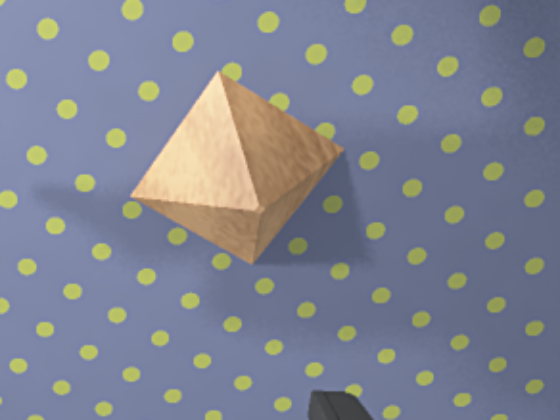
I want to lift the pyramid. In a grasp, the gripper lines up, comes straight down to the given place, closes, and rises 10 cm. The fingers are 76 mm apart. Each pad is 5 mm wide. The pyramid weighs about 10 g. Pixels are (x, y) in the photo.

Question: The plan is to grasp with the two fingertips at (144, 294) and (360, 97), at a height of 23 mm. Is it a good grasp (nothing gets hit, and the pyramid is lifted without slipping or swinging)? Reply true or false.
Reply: false
